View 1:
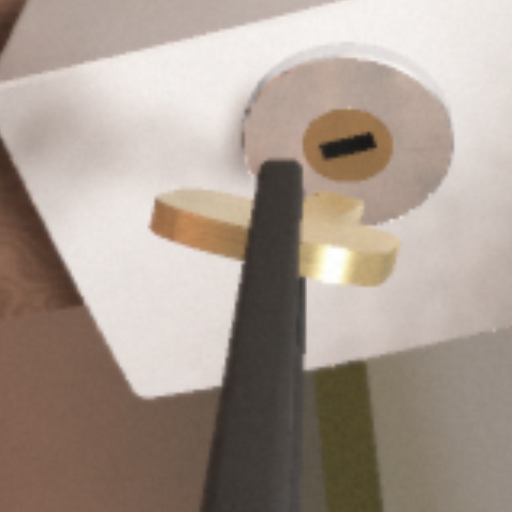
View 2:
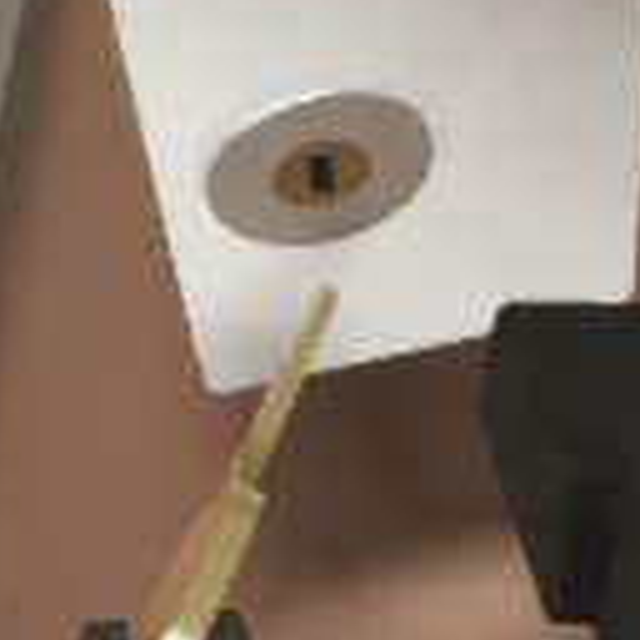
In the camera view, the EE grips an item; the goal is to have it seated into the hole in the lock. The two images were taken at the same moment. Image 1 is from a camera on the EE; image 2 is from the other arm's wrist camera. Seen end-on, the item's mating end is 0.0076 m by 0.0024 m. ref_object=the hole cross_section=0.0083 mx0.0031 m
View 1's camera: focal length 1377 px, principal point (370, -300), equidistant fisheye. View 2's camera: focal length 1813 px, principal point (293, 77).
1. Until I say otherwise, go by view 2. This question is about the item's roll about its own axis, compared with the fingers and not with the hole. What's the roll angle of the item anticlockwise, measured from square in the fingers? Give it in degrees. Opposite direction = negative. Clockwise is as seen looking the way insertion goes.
-8
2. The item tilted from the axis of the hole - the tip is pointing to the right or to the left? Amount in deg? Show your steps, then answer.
Tip at (329, 286)
30 mm back along its center line: (238, 485)
If it were straight, that would be at (383, 495)
The difference has a component of 138.6 px to the left
At about 8.61 px/mm, that's 138.6 / 8.61 = 16.1 mm
Its rear end leans asin(16.1 / 30) = 32° that way, so its tip points to the right
=> 32 degrees right
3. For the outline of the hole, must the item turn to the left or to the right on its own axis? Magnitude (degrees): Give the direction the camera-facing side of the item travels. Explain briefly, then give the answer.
Across its tip, its midline runs from (321, 281) to (338, 291)
Matched to the hole, that would run from (320, 284) to (338, 288)
So it's rolled about 27° to the right
=> 27 degrees left
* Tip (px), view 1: (338, 202)
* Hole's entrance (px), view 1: (347, 146)
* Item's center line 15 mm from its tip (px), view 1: (321, 211)
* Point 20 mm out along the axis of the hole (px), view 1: (345, 226)
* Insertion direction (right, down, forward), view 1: [0.00, -0.27, 0.96]
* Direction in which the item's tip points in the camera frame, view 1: [0.12, 0.28, 0.95]
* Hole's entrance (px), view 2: (321, 174)
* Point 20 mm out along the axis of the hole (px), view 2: (353, 295)
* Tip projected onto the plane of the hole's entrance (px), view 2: (302, 179)
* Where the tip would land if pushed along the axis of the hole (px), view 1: (340, 132)
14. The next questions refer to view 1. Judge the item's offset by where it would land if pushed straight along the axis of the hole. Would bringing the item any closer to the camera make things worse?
Yes
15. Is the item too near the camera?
Yes
